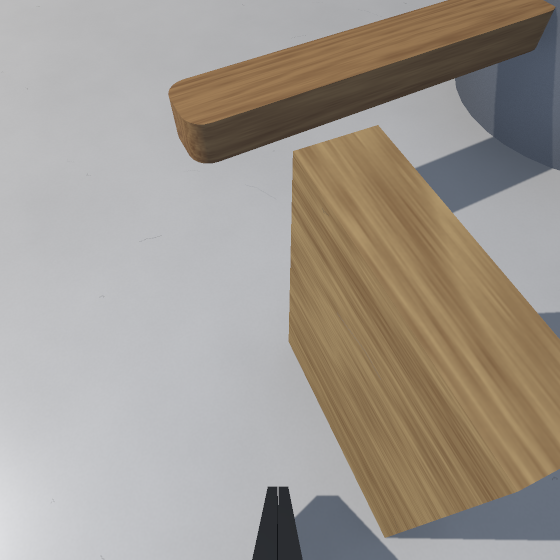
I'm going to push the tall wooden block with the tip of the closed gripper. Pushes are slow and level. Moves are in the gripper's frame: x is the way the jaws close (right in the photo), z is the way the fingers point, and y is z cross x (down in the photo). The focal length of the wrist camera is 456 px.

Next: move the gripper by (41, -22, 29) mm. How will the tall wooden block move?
It slides, and turns counterclockwise by about 40° (seen from above).

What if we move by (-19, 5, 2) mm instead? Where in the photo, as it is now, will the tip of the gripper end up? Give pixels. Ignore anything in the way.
(208, 512)

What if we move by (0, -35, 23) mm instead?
(277, 342)
